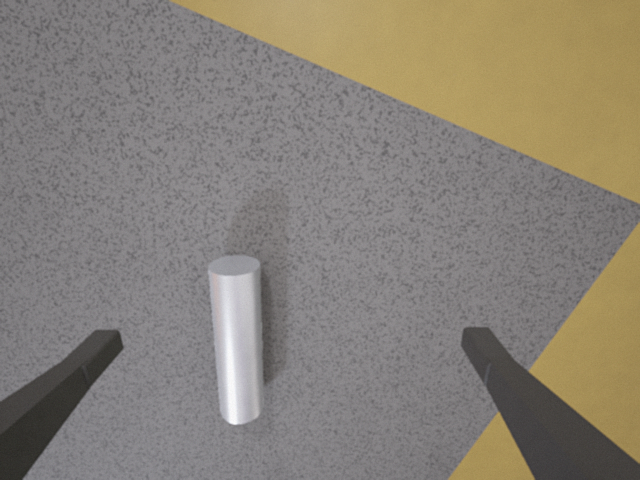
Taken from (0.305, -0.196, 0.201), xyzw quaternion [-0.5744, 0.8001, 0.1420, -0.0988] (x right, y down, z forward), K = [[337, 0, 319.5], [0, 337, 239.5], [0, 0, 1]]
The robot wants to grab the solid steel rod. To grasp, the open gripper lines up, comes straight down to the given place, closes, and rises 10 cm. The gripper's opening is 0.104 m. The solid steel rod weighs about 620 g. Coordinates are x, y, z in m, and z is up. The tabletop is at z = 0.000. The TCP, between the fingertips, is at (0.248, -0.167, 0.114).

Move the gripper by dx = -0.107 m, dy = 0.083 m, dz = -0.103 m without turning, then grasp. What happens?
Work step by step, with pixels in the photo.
Open fingertips: (176, 398) and (319, 398)
Their height above the table: 0.011 m
Way in: clear.
The fingers overlap it by 0.020 m from their tips.
Width at the pads: 0.030 m
Once gripped, the pads press on it head-on.
Weight: about 620 g
Center of mass: (238, 341), 0.054 m horizontally from the middle of where it's gripped
That's more twist than the pads can resist.
Answer: It swings in the fingers, since they grip too far from its center of mass.
